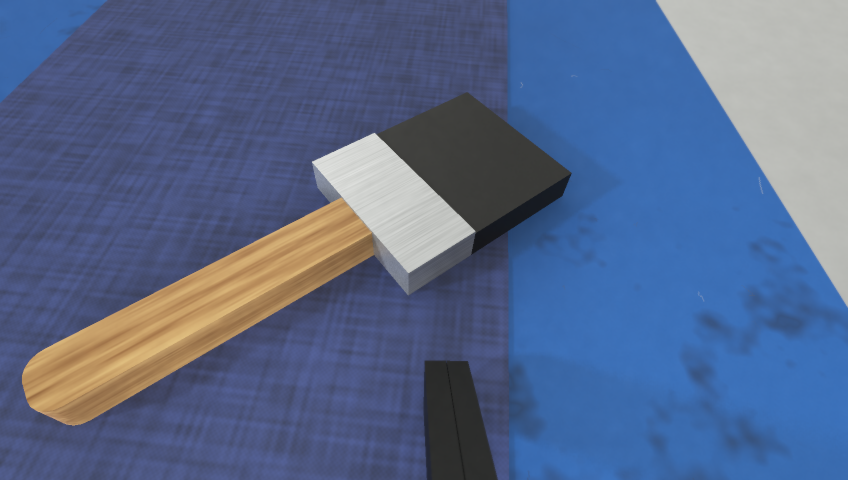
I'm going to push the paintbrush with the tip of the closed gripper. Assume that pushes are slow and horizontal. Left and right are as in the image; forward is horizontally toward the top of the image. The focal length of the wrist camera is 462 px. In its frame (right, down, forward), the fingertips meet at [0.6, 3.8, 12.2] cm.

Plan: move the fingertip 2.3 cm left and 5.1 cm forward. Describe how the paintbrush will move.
It slides along with almost no turn.
